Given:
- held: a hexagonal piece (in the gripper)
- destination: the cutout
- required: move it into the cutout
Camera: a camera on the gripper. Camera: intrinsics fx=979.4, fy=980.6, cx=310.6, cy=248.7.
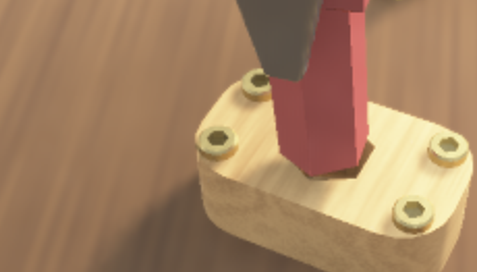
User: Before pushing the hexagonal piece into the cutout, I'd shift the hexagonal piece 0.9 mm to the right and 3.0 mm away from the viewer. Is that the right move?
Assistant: No. Tilt the hexagonal piece's upper end 4 deg to the right and 2 deg toward the viewer, pivoting on its tip. Twist it 9 deg clockwise, as seen from its upper end. Then make that move, and guide it straight in.
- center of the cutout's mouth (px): (329, 149)
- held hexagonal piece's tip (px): (324, 143)
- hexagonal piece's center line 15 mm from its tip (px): (318, 73)
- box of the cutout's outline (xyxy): [286, 120, 373, 180]
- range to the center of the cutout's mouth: 16.9 cm
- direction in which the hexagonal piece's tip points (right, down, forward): [0.07, 0.63, 0.77]
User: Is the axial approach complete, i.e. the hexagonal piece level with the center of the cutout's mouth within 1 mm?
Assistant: no
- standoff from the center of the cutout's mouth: 4.8 mm
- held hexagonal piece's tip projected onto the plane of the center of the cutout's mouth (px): (324, 162)
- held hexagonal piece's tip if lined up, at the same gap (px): (330, 130)
